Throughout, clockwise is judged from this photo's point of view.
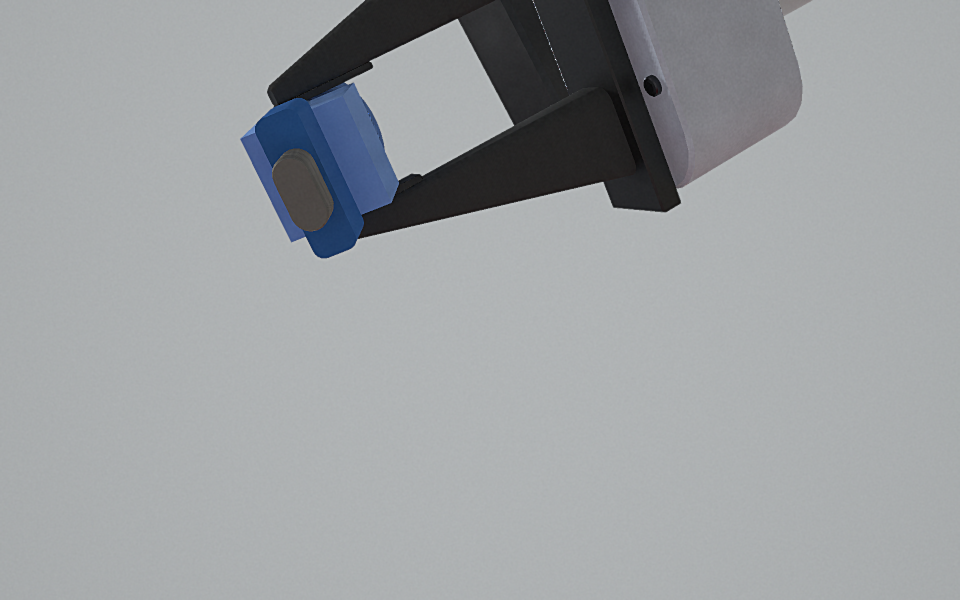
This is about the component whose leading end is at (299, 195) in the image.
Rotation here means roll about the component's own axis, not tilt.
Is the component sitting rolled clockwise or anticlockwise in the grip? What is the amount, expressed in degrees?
0°
